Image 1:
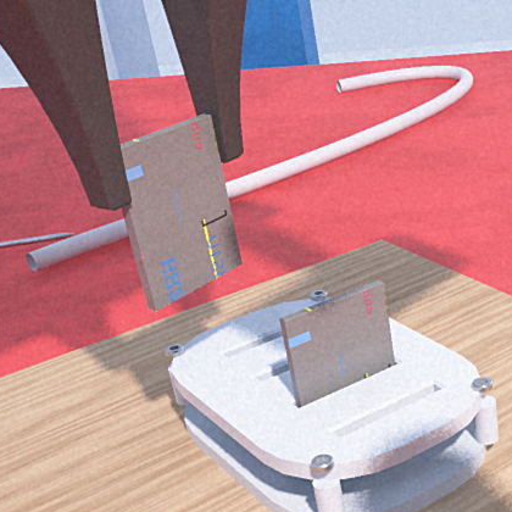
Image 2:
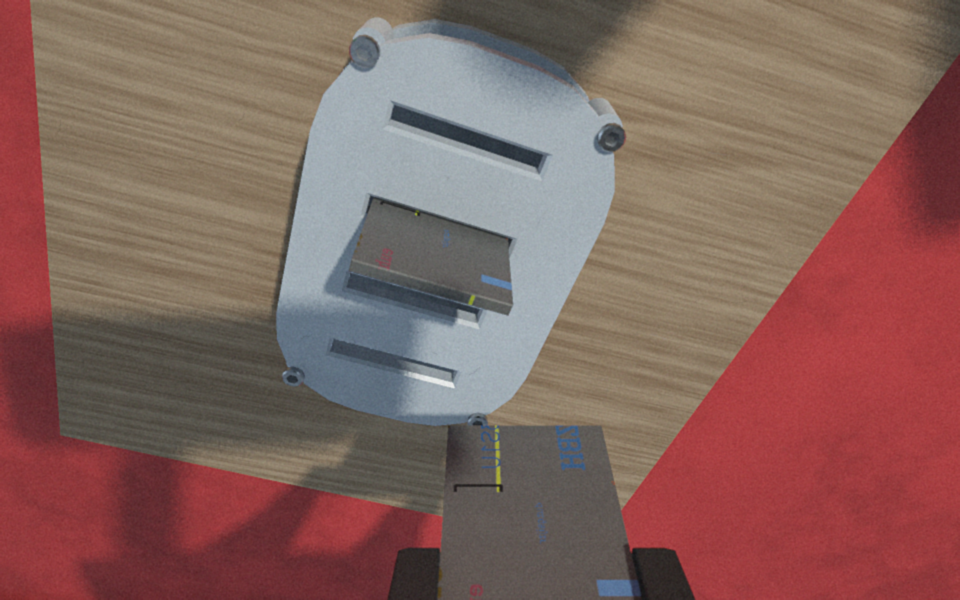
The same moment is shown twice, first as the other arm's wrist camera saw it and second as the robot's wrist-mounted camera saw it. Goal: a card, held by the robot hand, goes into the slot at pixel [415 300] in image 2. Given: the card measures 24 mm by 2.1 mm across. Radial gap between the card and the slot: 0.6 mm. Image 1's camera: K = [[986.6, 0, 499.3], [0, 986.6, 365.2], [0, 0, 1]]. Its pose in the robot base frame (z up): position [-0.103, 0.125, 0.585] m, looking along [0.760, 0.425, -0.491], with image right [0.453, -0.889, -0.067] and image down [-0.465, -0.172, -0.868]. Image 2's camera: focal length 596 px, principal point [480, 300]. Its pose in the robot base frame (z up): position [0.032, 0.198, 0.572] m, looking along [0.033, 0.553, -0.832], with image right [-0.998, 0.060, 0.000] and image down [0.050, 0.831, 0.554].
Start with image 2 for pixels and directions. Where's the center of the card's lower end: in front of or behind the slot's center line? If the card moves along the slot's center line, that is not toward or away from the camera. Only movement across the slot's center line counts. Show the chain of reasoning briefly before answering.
Image 2: leading end at [524, 429], slot at [415, 300]
Image 1: leading end at [197, 286], slot at [308, 356]
Let g be the gap along the axis, d the offset away from image 2's camera, and s the offset to the right in image 2
s ≈ 19.2 mm
In image 2 it looks 17.3 mm out along the axis: 0.56 g + 0.82 d - 0.13 s = 17.3
In image 1 it looks 17.9 mm out along the axis: 0.89 g + 0.34 d - 0.31 s = 17.9
Solving: g = 23.8 mm, d = 7.9 mm
=> Behind
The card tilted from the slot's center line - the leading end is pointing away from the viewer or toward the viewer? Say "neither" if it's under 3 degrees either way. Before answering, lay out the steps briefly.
Leading end at [524, 429]
20 mm back along its center line: [533, 542]
If it were straight, that would be at [533, 542]
The difference has a component of 0.0 px toward the viewer
At about 4.72 px/mm, that's 0.0 / 4.72 = 0.0 mm
Its tail end leans asin(0.0 / 20) = 0° that way
=> neither
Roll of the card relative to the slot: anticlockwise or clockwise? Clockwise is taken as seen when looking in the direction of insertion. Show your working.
Across its leading end, its midline runs from [448, 429] to [600, 429]
Matched to the slot, that would run from [451, 411] to [593, 446]
So it's rolled about 19° anticlockwise
=> Anticlockwise
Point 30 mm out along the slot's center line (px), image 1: [285, 231]
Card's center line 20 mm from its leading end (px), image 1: [175, 192]
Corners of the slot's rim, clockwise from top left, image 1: [254, 374], [351, 334], [359, 339], [262, 379]
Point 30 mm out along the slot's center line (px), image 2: [396, 418]
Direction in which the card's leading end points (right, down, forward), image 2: [0.00, -0.55, 0.83]
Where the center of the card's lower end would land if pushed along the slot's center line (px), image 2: [516, 336]
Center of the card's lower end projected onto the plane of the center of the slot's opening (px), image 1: [222, 388]
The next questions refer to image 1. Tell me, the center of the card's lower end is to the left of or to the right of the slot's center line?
Left
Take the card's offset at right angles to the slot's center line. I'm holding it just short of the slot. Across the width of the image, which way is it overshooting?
To the left.
